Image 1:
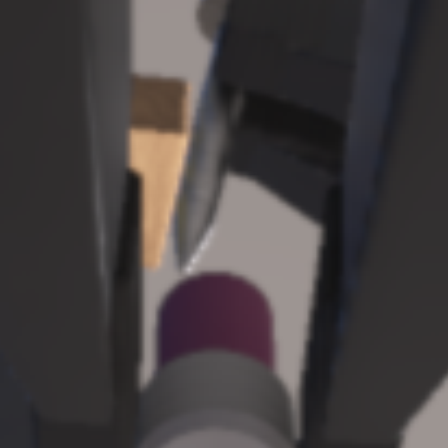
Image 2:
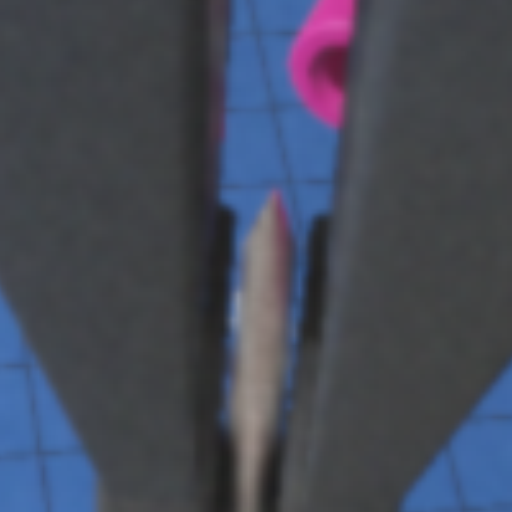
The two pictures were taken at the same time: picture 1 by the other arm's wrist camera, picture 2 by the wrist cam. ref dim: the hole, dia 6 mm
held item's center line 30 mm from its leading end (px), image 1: [224, 85]
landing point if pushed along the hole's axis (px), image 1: [179, 332]
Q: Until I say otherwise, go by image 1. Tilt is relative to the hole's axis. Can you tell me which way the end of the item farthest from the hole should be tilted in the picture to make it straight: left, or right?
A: Left
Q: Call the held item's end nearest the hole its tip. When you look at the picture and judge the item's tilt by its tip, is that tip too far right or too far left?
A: The tip is too far left.
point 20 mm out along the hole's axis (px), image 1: [214, 222]
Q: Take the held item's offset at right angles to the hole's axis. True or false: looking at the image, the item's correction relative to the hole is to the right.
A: True
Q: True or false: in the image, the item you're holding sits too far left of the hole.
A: True
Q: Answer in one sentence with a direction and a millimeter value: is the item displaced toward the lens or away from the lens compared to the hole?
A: It is displaced 1.6 mm away from the lens.
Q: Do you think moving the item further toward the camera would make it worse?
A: No
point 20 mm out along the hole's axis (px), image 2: [267, 242]
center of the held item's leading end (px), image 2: [275, 193]
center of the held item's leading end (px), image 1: [181, 272]
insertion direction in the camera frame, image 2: [0.39, -0.81, 0.44]
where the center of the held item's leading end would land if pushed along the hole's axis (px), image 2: [324, 102]
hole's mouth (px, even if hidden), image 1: [214, 320]
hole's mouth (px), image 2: [352, 83]
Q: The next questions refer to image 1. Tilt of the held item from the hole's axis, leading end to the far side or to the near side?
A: far side
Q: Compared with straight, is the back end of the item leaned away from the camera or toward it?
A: Toward the camera
